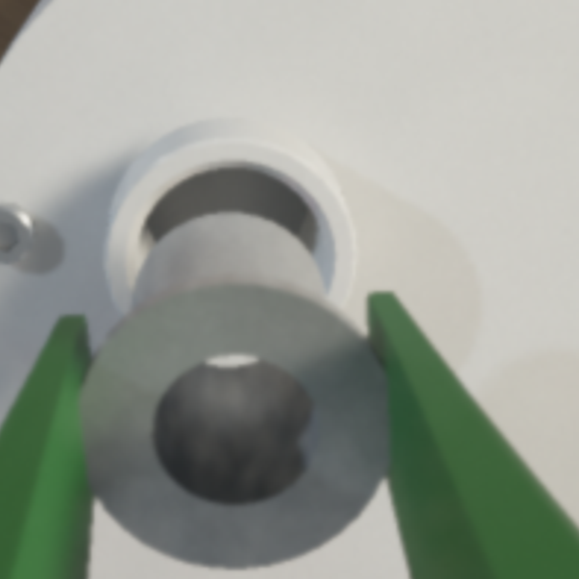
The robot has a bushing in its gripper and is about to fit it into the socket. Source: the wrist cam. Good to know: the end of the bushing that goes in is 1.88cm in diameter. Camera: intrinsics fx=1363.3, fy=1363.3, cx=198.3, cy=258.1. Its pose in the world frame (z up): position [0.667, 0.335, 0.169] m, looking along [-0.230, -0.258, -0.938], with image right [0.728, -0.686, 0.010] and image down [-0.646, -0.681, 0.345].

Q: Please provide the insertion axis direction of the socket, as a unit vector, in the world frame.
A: [0.00, 0.00, -1.00]
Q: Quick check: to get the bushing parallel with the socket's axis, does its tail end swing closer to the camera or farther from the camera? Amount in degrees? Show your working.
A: If it were straight, the bushing would be seen about 22° from end-on
It's seen about 22° from end-on
Its tail end leans 22 - 22 = 0°
Answer: 0 degrees
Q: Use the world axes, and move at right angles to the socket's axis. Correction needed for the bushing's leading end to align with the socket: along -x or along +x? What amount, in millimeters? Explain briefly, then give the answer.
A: Move right ≈ 0.6 mm, along [0.79, -0.62, 0.00]
Move farther from the camera ≈ -0.1 mm, along [-0.62, -0.79, 0.00]
x: 0.6 × 0.79 + -0.1 × -0.62 = 0.5 mm
Answer: 0.5 mm +x
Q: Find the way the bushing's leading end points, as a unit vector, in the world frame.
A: [0.01, -0.01, -1.00]
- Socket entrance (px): (230, 261)
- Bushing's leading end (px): (228, 304)
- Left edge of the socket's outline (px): (136, 269)
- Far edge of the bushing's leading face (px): (236, 390)
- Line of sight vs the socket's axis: 20 degrees
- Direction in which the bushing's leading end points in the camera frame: [0.00, -0.35, 0.94]
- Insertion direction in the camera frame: [-0.01, -0.35, 0.94]
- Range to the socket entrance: 14.4 cm
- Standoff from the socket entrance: 11.8 mm
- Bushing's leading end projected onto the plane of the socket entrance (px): (225, 262)
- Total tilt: 1 degree
